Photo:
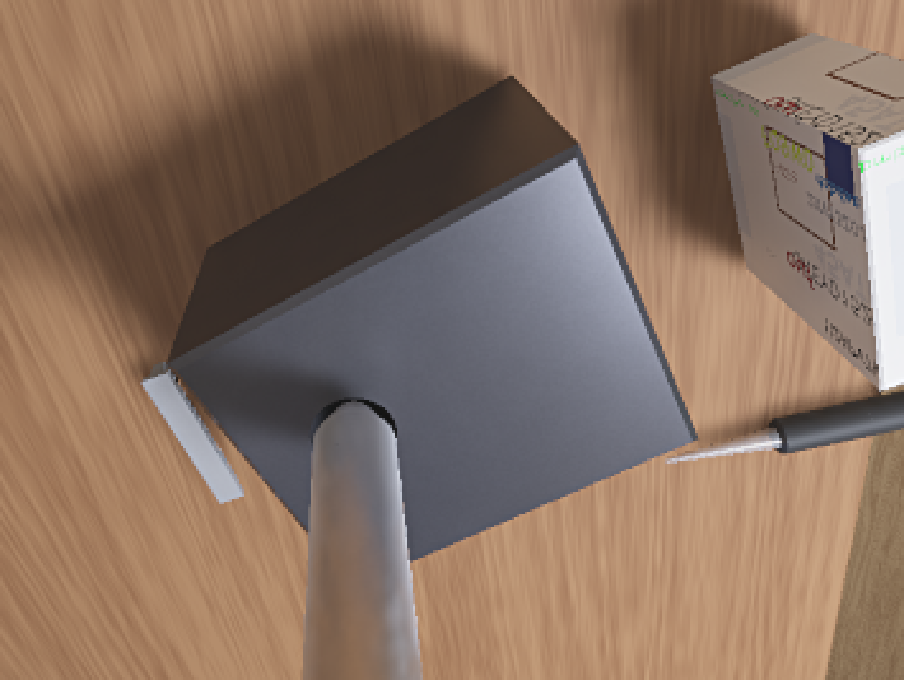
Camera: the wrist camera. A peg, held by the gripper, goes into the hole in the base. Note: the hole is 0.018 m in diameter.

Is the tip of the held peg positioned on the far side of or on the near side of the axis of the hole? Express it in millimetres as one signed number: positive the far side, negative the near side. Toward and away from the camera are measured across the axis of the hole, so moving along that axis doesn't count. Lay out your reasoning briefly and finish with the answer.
Tip at (353, 418), hole at (353, 434)
Gap along the axis ≈ 0.3 mm
Pushed straight in, it lands at (353, 417)
Its miss has a component of 17.1 px to the near side
Scale that way ≈ 3.99 px/mm
Offset = 17.1 / 3.99 = 4.3 mm
Answer: -4.3
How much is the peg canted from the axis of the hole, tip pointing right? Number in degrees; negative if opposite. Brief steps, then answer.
Tip at (353, 418)
50 mm back along its center line: (359, 604)
If it were straight, that would be at (360, 610)
The difference has a component of 0.5 px left
At about 6.75 px/mm, that's 0.5 / 6.75 = 0.1 mm
Its tail end leans asin(0.1 / 50) = 0° that way
Answer: 0
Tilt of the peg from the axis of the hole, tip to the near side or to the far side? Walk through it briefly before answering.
If it were straight, the peg would be seen about 35° from end-on
It's seen about 33° from end-on
Its tail end leans 35 - 33 = 2° to the near side, so its tip points to the far side
Answer: Far side
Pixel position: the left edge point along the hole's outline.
(309, 436)
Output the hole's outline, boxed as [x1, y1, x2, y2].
[309, 398, 396, 468]
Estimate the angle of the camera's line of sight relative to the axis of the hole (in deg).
36 degrees
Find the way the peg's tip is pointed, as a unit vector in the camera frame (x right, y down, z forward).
[-0.05, -0.51, 0.86]
